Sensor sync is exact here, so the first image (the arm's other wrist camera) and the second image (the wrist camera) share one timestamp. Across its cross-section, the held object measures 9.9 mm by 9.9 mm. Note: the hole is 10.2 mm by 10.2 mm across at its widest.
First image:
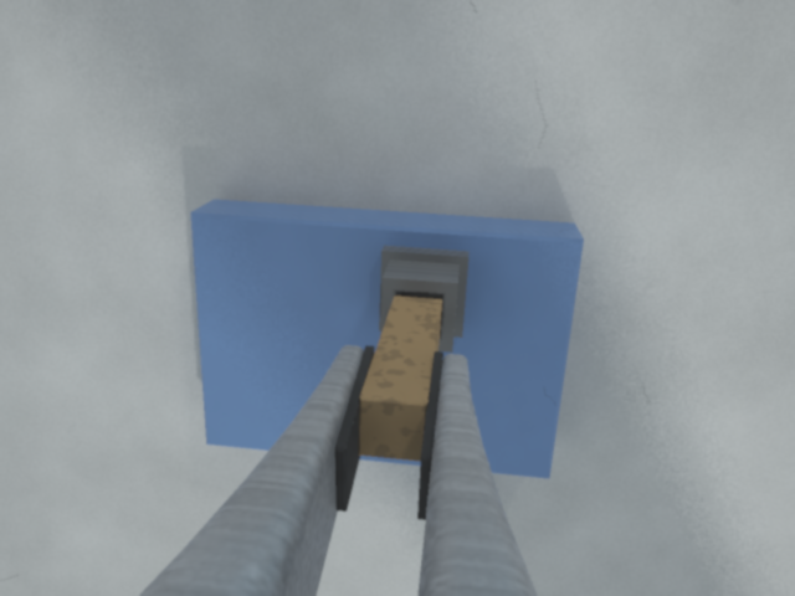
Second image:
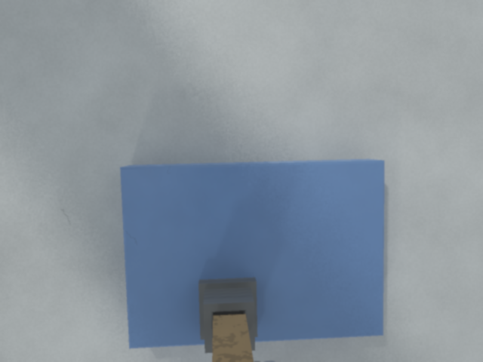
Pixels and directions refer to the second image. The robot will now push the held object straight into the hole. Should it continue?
Yes. It's lined up and straight, so slide it straight in.
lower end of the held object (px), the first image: x=417, y=319
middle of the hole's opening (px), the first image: x=418, y=315
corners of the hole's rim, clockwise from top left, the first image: x=395, y=291, x=443, y=295, x=440, y=339, x=393, y=335
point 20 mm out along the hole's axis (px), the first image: x=409, y=355
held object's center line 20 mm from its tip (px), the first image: x=407, y=360
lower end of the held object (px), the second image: x=229, y=330
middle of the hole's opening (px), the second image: x=229, y=327
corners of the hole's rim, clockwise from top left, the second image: x=212, y=312, x=245, y=311, x=246, y=342, x=213, y=344
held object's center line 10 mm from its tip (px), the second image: x=230, y=346
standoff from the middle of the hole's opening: 2.0 mm
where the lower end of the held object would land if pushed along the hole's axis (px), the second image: x=229, y=327
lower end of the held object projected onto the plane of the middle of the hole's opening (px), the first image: x=417, y=315
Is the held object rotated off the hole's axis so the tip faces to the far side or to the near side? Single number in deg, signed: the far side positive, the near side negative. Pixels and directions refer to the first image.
0
